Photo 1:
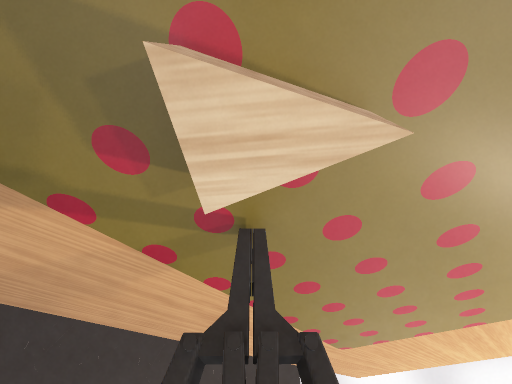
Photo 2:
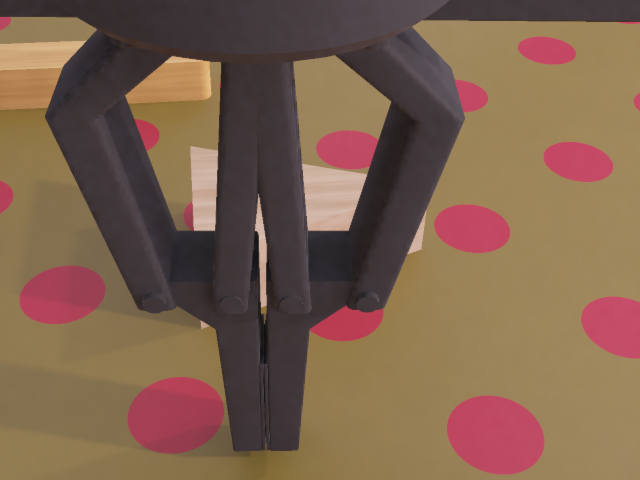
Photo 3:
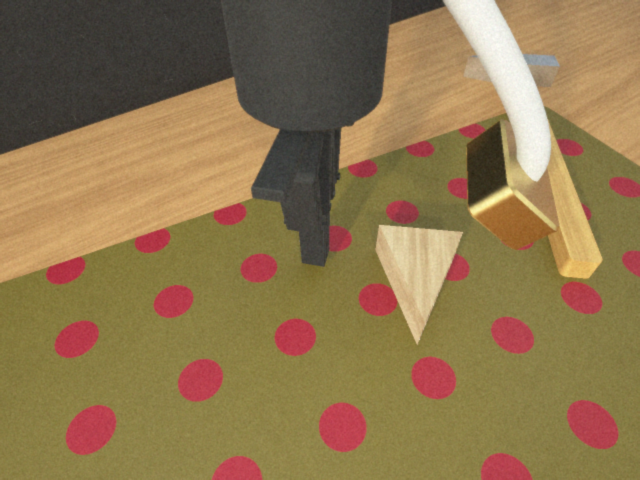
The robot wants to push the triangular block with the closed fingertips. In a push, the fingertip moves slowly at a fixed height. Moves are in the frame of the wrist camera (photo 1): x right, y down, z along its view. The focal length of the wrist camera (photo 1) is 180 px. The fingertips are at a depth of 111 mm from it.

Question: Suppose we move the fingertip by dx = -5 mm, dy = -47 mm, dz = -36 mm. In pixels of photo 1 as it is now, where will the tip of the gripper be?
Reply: (237, 144)

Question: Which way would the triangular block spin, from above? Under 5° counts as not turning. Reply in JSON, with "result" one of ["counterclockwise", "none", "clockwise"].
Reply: {"result": "clockwise"}

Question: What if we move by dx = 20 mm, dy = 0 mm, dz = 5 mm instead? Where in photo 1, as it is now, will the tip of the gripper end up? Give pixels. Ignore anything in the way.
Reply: (283, 234)
